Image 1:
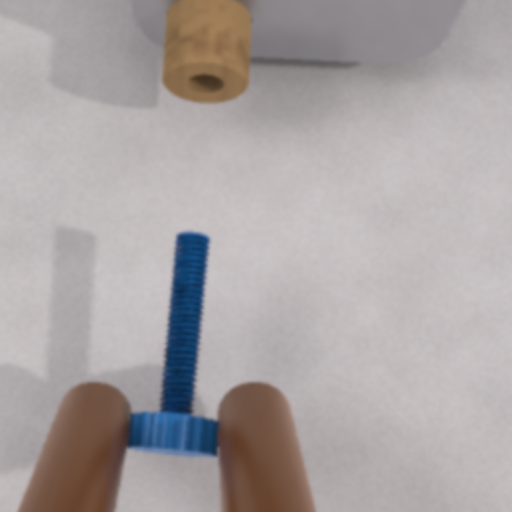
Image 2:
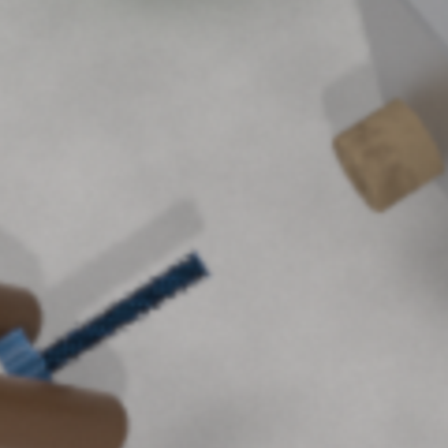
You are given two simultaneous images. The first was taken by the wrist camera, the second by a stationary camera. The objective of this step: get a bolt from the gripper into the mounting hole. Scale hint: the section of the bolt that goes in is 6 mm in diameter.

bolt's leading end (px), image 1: (193, 236)
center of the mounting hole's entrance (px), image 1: (205, 83)
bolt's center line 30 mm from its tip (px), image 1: (175, 415)
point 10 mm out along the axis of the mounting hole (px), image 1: (202, 134)
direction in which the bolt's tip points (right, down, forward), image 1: [0.09, -0.97, 0.21]
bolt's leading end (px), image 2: (202, 262)
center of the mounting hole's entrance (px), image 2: (355, 176)
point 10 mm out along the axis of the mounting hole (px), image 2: (306, 208)
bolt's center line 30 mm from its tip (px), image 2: (44, 363)
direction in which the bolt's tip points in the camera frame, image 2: [0.81, -0.51, 0.30]
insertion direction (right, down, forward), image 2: [0.79, -0.49, 0.37]
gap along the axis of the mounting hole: 29.7 mm
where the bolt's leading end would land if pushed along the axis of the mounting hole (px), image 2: (352, 167)
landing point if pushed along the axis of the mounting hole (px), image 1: (202, 77)
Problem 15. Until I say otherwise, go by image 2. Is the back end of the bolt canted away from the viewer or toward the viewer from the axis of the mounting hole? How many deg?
away, 4°
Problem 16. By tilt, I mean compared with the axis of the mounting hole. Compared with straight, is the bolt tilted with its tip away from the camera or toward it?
It's tilted with its tip toward the camera.
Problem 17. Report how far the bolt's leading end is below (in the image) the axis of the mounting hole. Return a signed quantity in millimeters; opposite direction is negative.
-1.6
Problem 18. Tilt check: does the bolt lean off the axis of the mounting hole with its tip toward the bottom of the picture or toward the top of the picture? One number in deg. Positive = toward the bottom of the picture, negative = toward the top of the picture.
0
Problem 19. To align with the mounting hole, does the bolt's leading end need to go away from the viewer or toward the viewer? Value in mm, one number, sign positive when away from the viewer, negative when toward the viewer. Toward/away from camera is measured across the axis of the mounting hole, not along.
1.6
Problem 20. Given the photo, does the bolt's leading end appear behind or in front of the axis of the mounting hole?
in front
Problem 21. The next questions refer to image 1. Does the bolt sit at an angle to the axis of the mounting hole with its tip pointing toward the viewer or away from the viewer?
toward
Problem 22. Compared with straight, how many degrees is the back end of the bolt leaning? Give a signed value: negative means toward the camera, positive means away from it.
+4°
